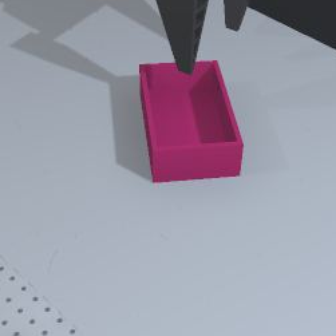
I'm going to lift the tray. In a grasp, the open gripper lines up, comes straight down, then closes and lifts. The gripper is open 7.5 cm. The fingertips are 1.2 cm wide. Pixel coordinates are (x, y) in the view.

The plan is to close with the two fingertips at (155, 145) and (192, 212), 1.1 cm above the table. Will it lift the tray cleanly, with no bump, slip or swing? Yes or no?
No
